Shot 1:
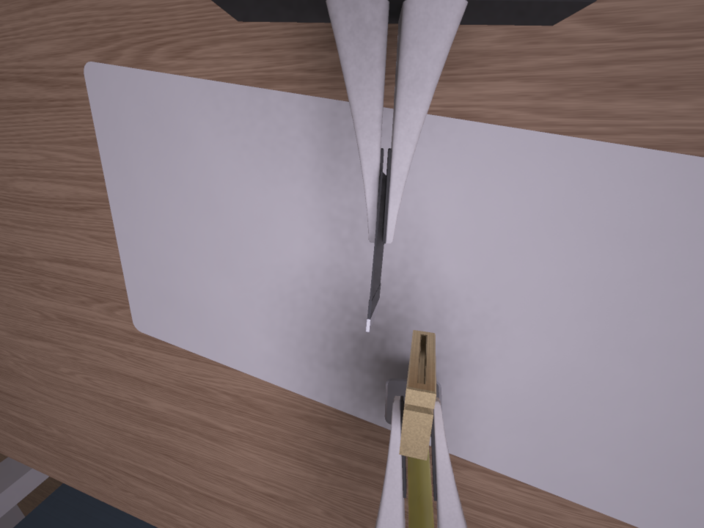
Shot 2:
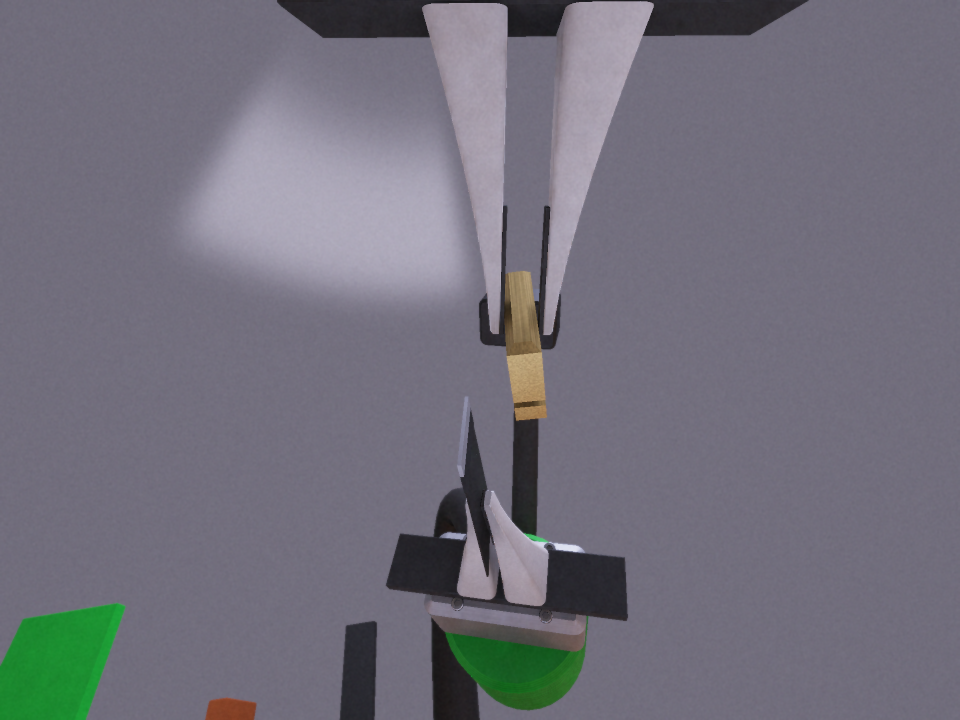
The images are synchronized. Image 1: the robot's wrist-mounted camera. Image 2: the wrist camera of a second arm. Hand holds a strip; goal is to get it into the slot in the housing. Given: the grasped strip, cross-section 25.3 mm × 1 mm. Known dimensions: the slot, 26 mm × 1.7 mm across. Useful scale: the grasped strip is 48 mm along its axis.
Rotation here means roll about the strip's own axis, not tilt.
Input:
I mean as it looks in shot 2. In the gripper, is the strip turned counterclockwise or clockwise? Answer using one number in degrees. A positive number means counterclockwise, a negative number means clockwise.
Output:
+8

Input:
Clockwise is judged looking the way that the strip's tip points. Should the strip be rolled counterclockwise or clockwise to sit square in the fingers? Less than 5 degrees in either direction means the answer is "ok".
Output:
Counterclockwise

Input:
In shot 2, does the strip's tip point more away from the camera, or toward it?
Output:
Toward

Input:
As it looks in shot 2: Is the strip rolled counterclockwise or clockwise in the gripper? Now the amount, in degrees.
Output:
8 degrees counterclockwise

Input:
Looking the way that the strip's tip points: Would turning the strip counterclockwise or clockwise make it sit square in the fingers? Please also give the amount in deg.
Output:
8 degrees counterclockwise
